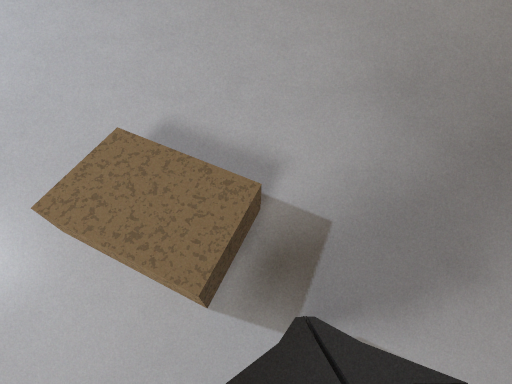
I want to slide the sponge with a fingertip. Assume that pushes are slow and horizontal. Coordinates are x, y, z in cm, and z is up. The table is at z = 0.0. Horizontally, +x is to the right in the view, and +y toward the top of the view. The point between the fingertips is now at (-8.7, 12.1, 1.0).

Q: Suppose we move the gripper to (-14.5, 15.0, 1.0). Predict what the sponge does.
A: It slides, and turns clockwise by about 15° (seen from above).
